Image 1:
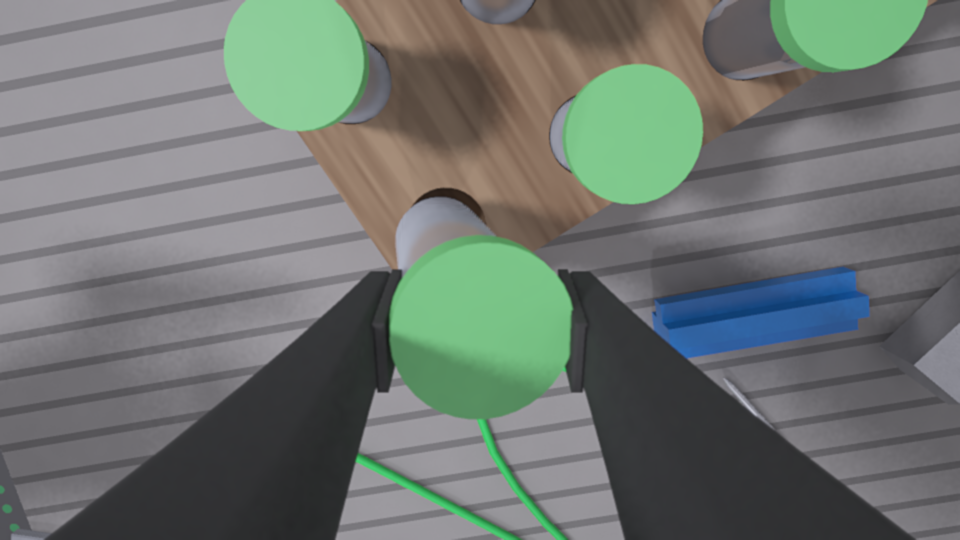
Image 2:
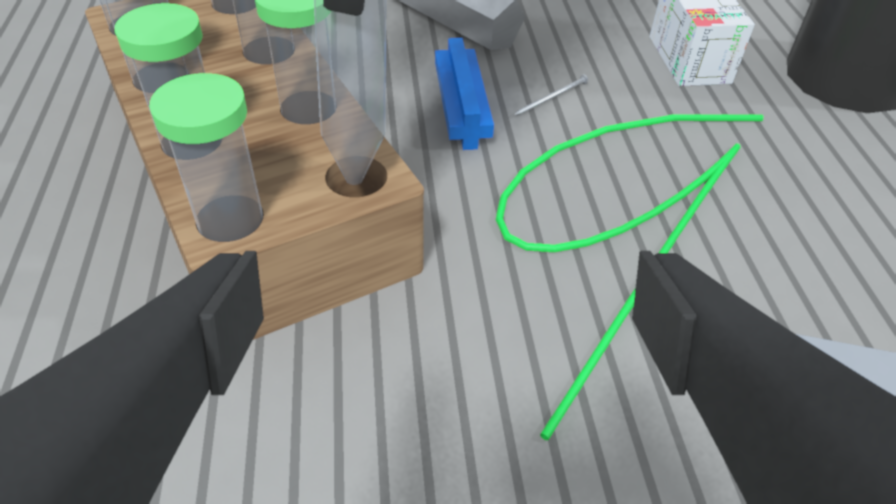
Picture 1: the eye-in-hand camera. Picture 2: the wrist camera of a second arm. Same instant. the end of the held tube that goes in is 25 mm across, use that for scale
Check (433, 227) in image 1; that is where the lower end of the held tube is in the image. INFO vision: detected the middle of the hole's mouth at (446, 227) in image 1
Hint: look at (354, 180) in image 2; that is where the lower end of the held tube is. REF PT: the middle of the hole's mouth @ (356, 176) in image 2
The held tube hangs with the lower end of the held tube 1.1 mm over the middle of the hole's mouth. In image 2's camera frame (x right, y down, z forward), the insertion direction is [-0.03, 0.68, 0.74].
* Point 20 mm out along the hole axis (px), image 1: (442, 238)
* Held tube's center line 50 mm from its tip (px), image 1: (450, 263)
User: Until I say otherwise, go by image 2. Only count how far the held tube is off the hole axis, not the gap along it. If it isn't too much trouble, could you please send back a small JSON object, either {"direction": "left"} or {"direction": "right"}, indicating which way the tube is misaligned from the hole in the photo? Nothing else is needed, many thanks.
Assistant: {"direction": "left"}
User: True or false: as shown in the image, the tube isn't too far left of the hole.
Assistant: False
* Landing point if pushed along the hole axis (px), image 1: (433, 227)
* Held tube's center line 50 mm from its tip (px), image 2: (351, 64)
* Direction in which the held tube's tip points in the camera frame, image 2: [-0.06, 0.78, 0.62]
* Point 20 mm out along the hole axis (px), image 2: (353, 137)
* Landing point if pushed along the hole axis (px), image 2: (354, 182)
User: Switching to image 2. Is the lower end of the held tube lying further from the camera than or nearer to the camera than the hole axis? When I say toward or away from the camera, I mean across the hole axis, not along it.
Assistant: Nearer
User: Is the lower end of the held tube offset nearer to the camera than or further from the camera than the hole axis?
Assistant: Nearer
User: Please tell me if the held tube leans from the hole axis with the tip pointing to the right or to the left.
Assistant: Left
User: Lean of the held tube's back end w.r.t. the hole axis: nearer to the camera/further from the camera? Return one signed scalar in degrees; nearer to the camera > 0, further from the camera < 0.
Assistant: -9
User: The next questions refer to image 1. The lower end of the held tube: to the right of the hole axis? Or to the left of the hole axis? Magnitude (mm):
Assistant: Left, 4.0 mm
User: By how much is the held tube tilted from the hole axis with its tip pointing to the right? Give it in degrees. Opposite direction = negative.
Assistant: -9
